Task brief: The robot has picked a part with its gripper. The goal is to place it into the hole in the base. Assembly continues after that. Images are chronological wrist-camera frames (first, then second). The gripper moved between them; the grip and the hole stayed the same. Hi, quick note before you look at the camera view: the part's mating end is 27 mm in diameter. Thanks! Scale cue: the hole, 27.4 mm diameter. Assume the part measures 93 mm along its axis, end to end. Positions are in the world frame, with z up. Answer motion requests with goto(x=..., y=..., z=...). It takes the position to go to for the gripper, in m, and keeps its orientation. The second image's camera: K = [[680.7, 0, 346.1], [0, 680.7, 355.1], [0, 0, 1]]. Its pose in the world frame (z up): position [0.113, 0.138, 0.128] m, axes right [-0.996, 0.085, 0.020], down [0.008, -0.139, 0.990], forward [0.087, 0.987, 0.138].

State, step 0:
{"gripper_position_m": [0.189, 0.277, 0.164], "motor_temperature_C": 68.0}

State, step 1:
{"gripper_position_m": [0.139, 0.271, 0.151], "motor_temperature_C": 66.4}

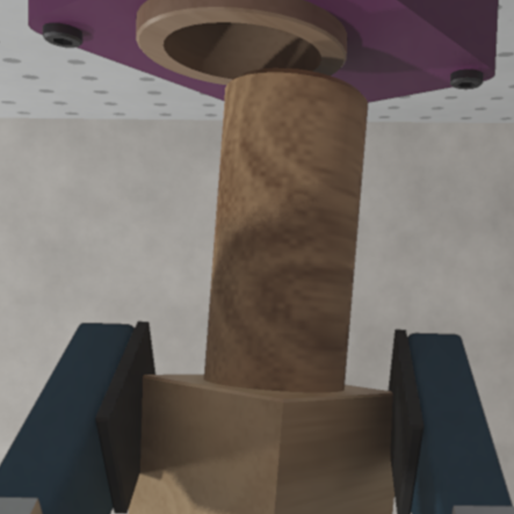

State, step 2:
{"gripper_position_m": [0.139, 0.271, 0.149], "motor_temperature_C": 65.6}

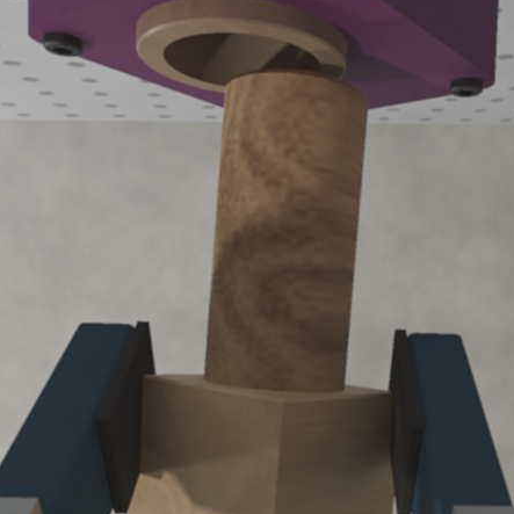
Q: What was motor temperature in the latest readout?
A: 65.6 C
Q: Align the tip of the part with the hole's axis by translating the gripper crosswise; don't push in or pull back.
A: goto(x=0.147, y=0.262, z=0.148)
